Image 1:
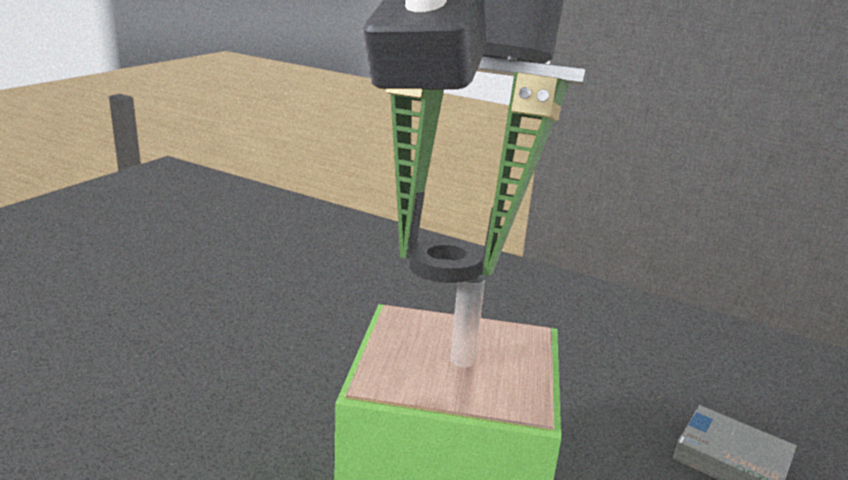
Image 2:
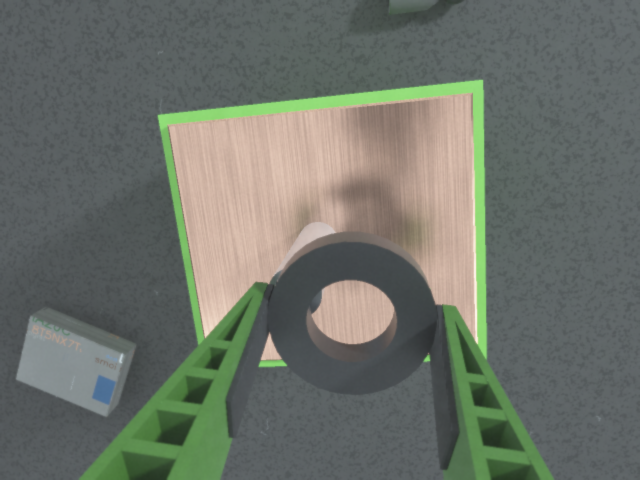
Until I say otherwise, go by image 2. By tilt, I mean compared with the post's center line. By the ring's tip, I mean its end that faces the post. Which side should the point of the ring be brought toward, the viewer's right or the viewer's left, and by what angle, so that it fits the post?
The viewer's right, 2°
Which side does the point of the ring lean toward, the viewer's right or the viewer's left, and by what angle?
The viewer's left, 2°
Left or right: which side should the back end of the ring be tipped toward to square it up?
Left
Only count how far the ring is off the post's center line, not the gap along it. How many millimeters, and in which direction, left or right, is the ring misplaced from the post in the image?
13 mm, right
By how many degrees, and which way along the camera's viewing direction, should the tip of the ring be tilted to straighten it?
2° away from the camera
